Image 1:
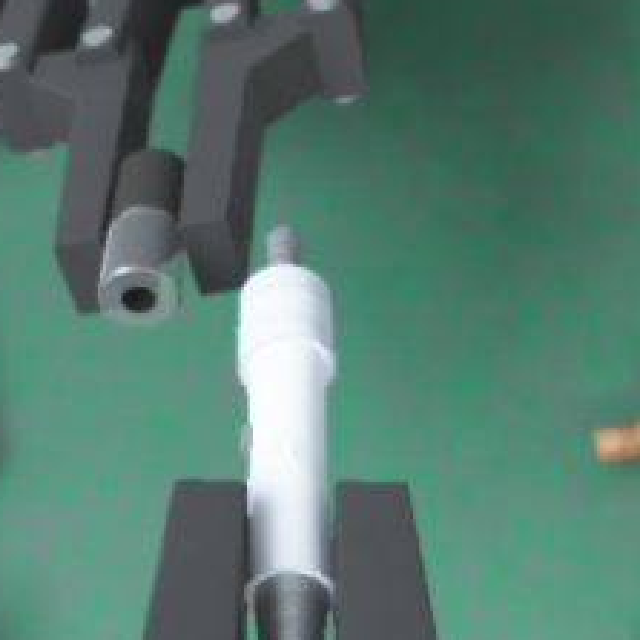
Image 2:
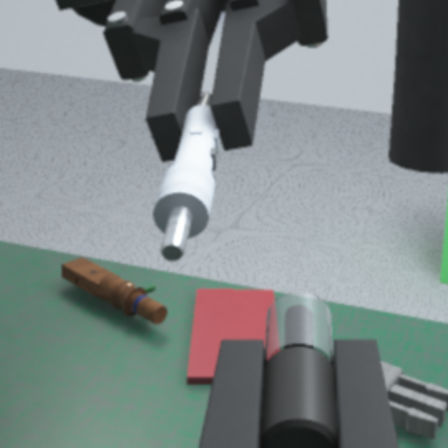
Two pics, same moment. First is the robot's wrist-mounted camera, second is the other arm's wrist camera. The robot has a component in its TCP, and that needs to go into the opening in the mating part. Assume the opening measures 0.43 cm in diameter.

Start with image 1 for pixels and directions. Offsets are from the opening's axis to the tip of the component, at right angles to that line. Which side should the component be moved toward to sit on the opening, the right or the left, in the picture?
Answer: left
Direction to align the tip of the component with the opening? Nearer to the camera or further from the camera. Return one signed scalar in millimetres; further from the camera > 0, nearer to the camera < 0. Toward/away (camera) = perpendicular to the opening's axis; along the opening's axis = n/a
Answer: 14
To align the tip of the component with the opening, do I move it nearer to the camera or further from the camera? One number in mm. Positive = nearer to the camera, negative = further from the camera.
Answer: -14
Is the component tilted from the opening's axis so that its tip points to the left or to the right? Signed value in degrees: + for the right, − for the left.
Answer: -1
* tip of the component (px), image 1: x=284, y=236
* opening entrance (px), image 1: x=138, y=299
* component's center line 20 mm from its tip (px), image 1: x=287, y=372
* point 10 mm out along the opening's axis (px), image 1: x=130, y=362
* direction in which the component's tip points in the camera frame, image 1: [-0.01, -0.51, 0.86]
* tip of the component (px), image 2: x=172, y=253
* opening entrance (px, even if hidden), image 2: x=298, y=315
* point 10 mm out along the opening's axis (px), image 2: x=298, y=273
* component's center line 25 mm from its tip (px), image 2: x=192, y=169
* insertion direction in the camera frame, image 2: [0.00, 0.37, -0.93]
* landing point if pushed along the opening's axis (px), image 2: x=168, y=268
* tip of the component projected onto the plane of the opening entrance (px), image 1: x=284, y=215
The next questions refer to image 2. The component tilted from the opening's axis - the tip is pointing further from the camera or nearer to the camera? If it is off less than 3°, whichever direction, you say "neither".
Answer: neither
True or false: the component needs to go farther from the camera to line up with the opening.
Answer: True
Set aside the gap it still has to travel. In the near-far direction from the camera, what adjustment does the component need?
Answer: Move it farther from the camera.
